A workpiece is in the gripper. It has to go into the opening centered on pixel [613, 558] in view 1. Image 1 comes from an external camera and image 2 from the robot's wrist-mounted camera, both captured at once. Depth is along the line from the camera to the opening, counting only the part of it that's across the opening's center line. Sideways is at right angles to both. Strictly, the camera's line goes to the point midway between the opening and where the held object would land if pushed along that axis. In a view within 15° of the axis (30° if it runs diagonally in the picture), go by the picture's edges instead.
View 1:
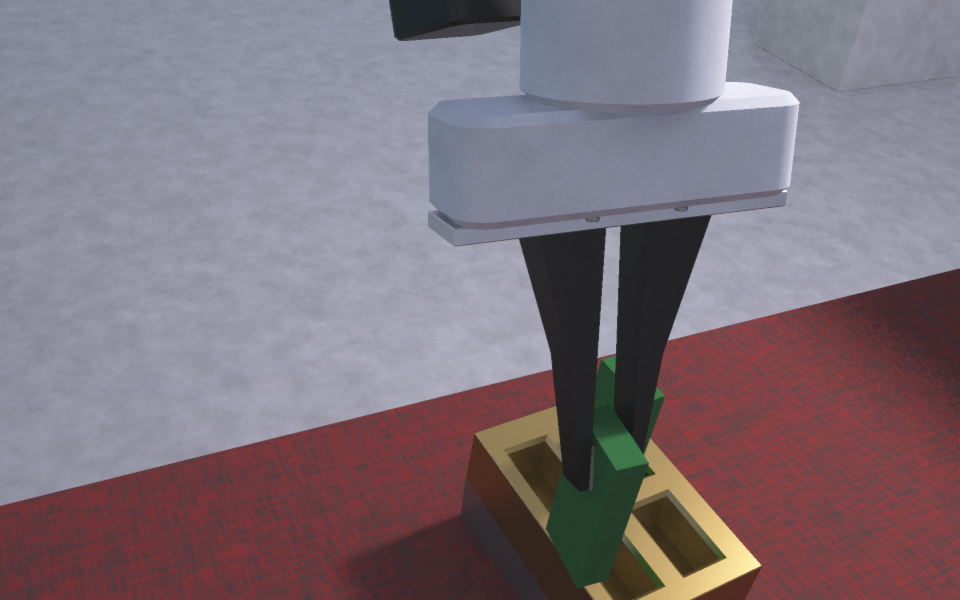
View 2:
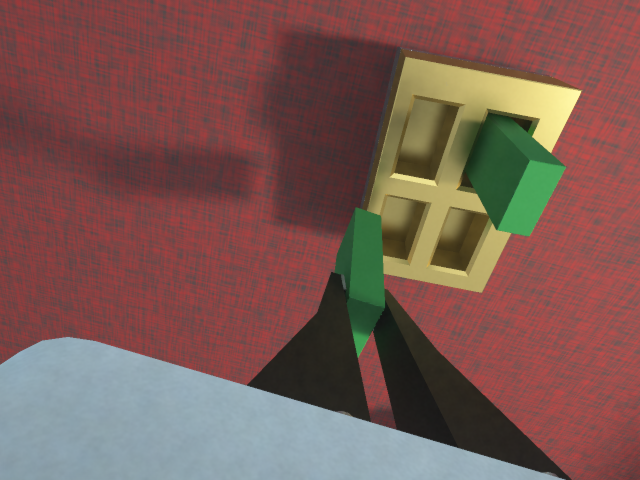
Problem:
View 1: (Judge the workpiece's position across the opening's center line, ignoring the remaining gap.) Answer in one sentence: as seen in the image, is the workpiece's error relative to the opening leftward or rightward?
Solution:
Its error is leftward.

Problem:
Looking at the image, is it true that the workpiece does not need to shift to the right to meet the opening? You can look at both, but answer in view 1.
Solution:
No

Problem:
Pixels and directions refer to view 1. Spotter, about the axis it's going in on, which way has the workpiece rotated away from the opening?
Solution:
Clockwise

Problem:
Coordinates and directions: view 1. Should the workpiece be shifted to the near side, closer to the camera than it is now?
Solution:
No

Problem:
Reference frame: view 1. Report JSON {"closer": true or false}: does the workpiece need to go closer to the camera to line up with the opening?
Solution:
{"closer": false}
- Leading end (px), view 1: (575, 554)
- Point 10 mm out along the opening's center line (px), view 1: (618, 544)
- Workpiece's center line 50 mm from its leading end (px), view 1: (600, 475)
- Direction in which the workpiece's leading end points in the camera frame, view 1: [-0.13, 0.77, 0.62]
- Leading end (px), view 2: (358, 235)
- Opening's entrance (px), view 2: (398, 231)
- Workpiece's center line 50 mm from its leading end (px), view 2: (354, 294)
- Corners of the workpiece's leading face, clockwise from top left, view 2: (355, 206), (381, 215), (360, 261), (336, 253)
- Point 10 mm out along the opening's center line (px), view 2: (399, 240)
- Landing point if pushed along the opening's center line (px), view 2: (359, 222)
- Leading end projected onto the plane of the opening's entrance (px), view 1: (568, 575)
